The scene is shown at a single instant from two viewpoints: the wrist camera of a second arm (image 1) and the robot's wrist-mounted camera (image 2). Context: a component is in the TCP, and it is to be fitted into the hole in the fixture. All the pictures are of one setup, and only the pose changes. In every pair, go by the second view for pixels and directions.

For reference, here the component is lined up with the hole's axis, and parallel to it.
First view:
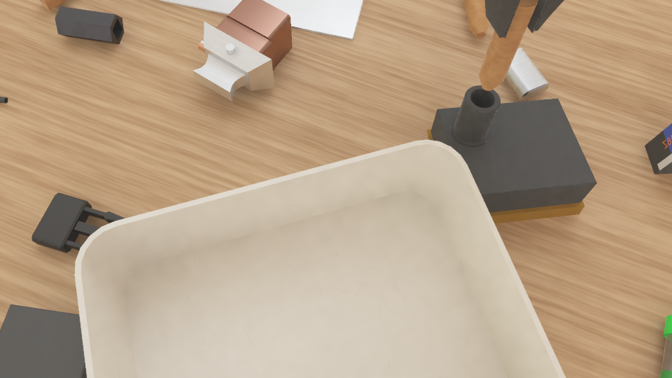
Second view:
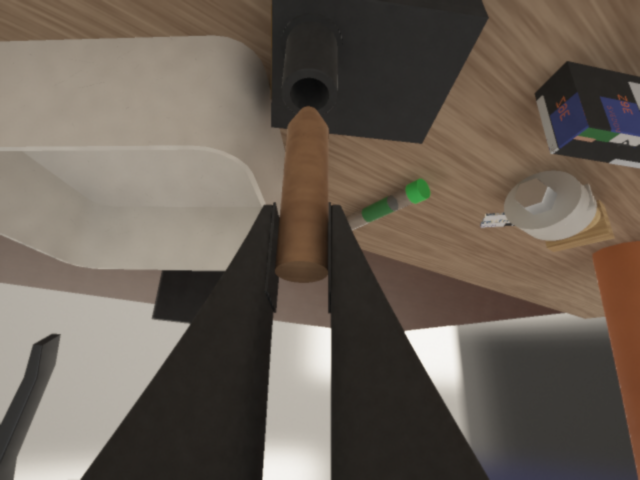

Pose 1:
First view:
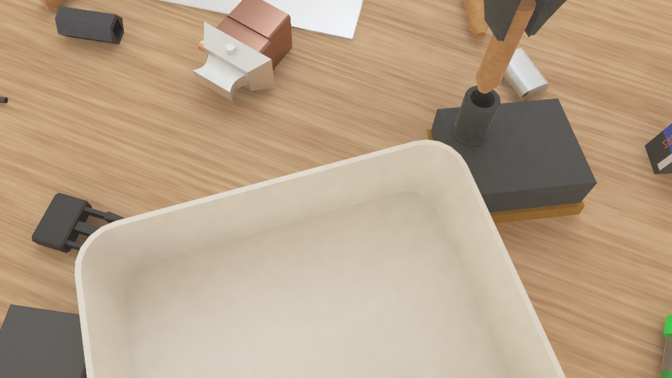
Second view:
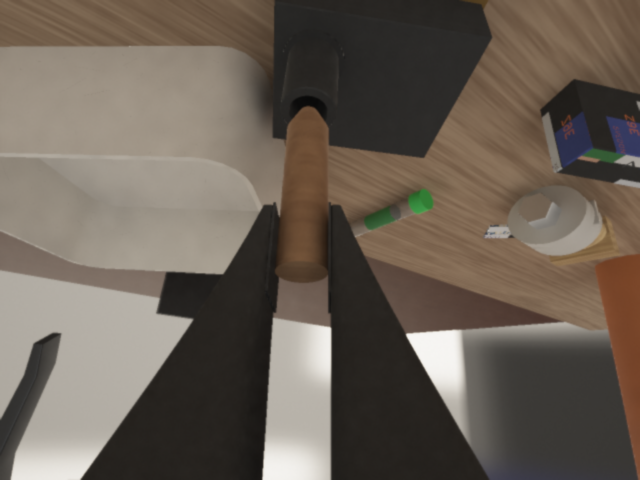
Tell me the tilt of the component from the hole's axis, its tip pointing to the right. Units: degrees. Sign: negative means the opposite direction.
-2.0

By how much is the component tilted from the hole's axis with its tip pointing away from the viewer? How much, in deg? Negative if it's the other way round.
+0.4

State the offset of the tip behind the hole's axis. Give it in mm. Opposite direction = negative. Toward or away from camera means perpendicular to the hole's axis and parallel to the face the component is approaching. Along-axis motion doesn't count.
-2.6

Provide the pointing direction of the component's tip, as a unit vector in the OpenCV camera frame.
[0.02, -0.87, 0.49]
